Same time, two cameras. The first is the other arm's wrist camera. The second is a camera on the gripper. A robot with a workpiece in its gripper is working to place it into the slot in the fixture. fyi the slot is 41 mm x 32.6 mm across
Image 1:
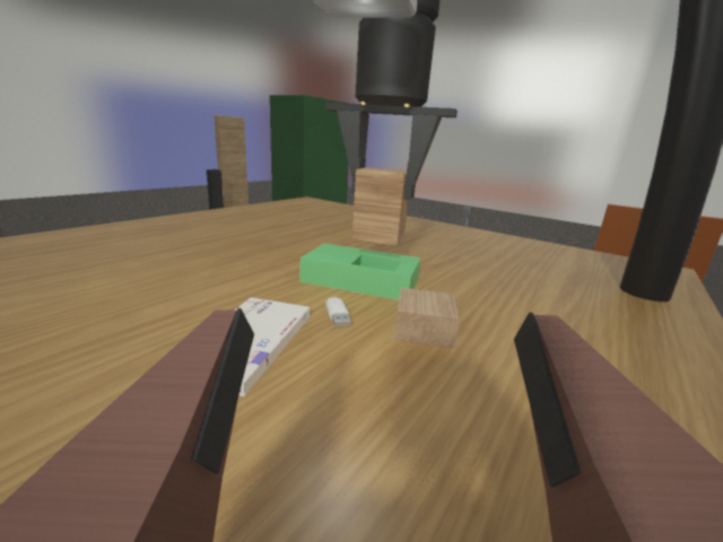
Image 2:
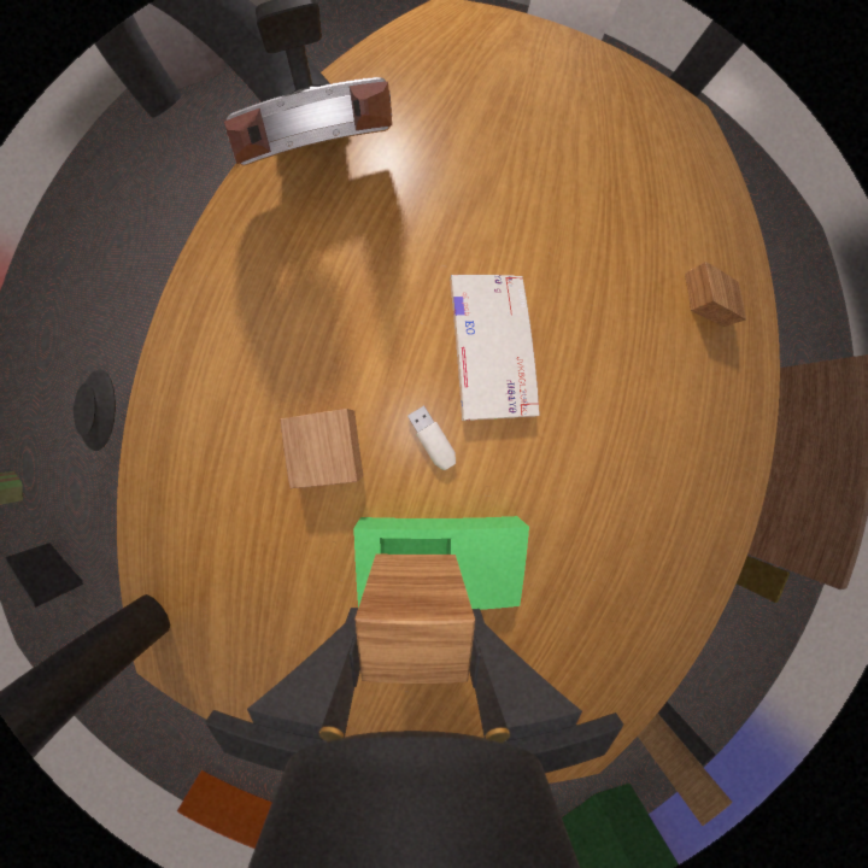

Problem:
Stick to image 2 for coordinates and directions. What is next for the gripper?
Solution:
It's lined up and straight, so push it straight in.
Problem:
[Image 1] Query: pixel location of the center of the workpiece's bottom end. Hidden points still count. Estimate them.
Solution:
(378, 239)
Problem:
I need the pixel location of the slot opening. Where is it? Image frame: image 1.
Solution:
(377, 262)
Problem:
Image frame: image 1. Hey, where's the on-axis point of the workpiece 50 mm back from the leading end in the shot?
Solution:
(383, 182)
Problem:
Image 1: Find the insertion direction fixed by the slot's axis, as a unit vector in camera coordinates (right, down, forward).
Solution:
[-0.06, 0.93, 0.35]
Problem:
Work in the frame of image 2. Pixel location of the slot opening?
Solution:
(415, 563)
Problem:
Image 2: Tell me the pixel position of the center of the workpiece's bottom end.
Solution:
(415, 581)
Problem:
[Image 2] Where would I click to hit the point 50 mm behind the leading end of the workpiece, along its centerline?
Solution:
(415, 639)
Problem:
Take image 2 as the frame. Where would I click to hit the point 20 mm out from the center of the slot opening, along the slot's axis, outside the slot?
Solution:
(415, 579)
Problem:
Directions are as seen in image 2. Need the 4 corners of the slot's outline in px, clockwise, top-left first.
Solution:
(379, 537), (451, 538), (449, 587), (381, 586)
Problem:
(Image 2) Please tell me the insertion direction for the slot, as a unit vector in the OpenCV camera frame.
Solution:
[-0.01, -0.01, 1.00]
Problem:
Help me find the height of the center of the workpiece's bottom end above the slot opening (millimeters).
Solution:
22.5 mm
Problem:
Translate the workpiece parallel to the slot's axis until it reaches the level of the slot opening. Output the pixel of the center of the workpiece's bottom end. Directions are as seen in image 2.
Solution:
(415, 563)
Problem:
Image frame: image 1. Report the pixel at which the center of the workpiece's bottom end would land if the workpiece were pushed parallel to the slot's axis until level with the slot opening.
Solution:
(376, 262)
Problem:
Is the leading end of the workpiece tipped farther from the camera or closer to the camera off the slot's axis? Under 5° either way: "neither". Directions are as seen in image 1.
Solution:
neither
